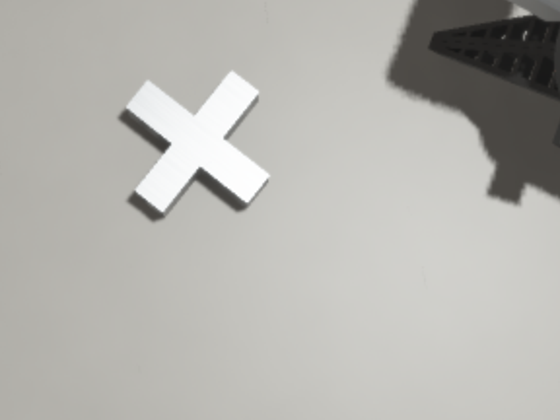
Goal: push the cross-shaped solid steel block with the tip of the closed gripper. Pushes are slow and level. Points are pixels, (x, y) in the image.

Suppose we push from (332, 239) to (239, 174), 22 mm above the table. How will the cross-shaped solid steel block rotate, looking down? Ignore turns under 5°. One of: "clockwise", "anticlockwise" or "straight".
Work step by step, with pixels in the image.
In the image, it goes mostly left.
The center of mass is at (197, 145).
The push's line passes through the center of mass.
Pushing left, through the center of mass, slides it with almost no turn.
Answer: straight
